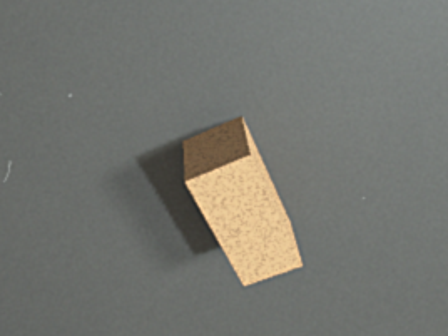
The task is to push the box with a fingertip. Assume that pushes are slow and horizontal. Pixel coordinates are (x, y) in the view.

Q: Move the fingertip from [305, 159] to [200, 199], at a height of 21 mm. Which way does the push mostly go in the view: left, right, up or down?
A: left

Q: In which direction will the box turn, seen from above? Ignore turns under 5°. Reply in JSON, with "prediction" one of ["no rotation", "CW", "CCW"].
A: {"prediction": "CCW"}
